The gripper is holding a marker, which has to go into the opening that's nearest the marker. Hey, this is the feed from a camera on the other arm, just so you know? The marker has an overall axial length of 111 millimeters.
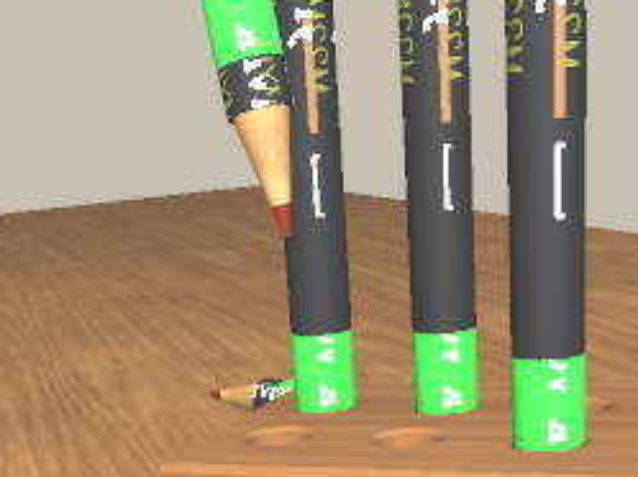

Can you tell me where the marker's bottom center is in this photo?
(287, 235)
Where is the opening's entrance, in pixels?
(278, 435)
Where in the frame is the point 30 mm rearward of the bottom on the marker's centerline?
(248, 57)
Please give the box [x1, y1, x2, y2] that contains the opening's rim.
[245, 427, 311, 444]
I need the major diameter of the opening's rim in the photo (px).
67 px
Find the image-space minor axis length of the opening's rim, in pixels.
16 px
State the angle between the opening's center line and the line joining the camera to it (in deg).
76°
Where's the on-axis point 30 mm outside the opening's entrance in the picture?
(264, 262)
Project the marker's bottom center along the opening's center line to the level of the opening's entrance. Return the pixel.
(301, 428)
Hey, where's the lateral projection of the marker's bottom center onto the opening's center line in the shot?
(262, 240)
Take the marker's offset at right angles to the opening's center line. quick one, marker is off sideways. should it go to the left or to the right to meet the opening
to the left
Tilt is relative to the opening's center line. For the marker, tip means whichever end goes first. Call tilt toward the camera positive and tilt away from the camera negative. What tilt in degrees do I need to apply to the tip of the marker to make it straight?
-13°
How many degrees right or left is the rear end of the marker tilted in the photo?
8° left.
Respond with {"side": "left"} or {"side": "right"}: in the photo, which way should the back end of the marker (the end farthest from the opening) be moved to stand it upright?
{"side": "right"}
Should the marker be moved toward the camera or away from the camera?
toward the camera
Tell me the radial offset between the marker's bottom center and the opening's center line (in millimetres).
6 mm
